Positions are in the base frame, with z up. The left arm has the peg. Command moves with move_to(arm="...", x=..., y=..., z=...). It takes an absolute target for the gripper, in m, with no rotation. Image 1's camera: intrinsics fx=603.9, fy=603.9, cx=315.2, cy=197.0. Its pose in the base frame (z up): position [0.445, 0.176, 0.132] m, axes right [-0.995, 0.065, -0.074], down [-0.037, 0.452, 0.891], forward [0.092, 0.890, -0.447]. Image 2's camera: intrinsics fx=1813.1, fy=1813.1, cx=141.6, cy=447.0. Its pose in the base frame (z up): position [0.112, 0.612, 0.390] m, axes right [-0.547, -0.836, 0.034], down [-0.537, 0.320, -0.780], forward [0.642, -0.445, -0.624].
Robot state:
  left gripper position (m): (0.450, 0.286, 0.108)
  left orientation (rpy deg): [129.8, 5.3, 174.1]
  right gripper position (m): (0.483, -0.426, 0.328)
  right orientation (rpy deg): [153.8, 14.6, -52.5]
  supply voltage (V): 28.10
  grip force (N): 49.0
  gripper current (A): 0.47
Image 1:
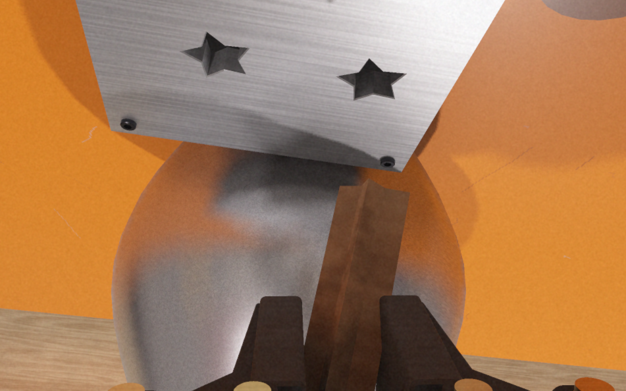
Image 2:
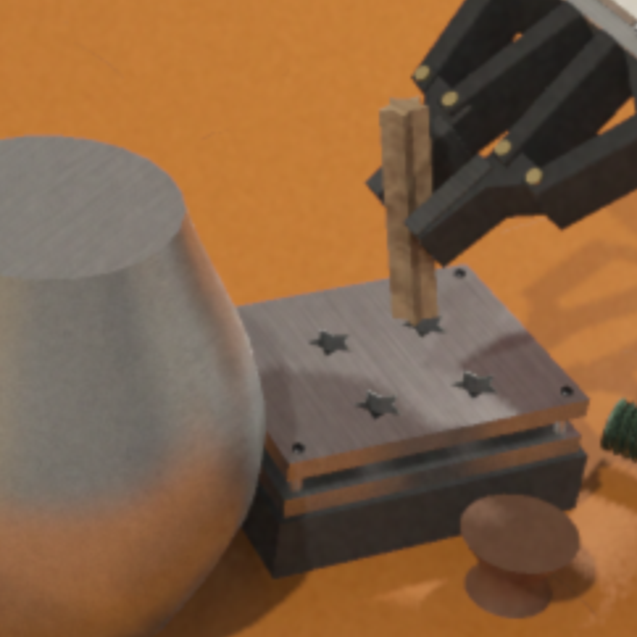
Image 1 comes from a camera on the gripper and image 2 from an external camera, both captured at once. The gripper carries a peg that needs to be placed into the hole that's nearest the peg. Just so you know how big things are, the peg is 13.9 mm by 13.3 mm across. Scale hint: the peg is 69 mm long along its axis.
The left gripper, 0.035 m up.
move_to(arm="left", x=0.450, y=0.286, z=0.143)
